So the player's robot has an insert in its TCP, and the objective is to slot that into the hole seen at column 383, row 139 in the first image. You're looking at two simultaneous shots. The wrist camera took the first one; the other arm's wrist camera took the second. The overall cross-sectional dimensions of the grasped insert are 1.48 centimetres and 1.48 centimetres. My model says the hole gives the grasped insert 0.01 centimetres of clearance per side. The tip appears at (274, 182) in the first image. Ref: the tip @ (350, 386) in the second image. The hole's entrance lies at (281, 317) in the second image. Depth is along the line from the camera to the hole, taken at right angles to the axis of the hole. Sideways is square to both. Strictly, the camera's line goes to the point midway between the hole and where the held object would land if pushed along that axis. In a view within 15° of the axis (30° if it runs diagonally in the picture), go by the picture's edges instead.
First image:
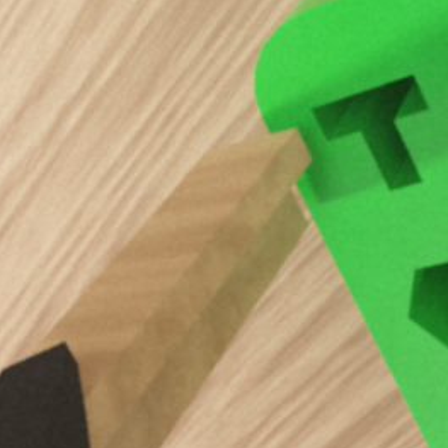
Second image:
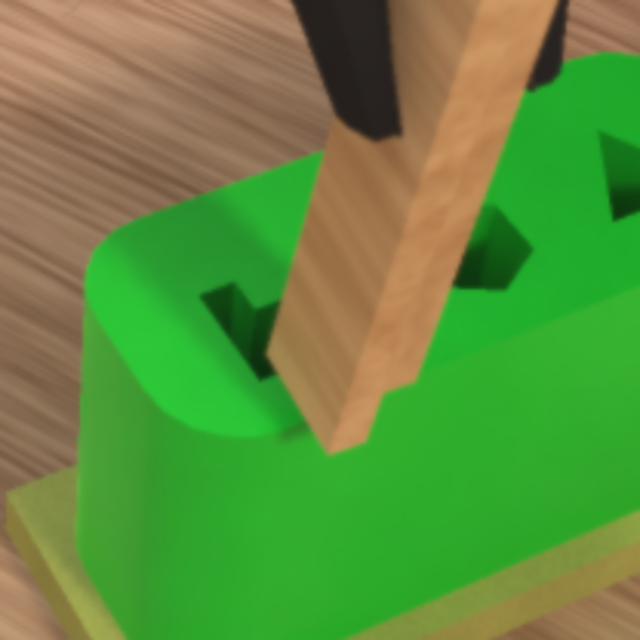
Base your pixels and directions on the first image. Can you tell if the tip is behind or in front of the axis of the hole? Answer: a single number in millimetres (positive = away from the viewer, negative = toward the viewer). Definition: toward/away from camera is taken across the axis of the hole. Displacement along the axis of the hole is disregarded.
12.0

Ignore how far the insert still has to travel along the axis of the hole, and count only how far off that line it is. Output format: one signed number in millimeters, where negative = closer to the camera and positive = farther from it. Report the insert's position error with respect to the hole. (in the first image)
12.0

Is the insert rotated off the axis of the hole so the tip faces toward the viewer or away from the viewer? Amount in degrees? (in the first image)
6° toward

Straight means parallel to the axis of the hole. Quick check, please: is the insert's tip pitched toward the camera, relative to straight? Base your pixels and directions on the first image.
Yes

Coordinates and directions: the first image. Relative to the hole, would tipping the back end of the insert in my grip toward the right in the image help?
Yes

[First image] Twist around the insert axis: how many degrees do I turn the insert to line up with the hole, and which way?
2°, counterclockwise

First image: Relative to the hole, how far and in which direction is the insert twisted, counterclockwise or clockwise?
It's twisted 2° clockwise.
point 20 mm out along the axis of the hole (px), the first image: (348, 210)
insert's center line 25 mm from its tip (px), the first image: (197, 285)
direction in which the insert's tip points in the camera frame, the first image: [0.49, -0.48, 0.72]
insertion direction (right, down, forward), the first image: [0.42, -0.43, 0.80]
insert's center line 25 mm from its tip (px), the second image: (393, 261)
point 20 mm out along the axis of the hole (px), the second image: (294, 207)
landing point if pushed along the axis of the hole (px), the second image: (347, 409)
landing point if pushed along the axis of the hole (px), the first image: (283, 169)
